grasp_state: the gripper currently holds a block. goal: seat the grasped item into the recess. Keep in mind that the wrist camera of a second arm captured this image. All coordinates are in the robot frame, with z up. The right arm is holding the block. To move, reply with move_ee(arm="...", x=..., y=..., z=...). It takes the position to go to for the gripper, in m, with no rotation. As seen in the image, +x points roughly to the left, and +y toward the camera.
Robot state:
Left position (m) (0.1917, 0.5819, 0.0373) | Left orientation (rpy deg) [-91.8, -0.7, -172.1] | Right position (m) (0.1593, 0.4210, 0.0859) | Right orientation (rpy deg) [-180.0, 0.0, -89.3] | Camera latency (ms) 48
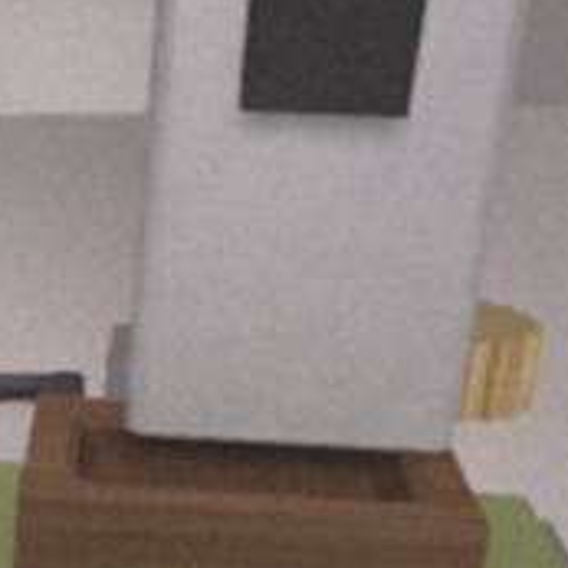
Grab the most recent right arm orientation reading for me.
[-180.0, 0.0, -89.3]
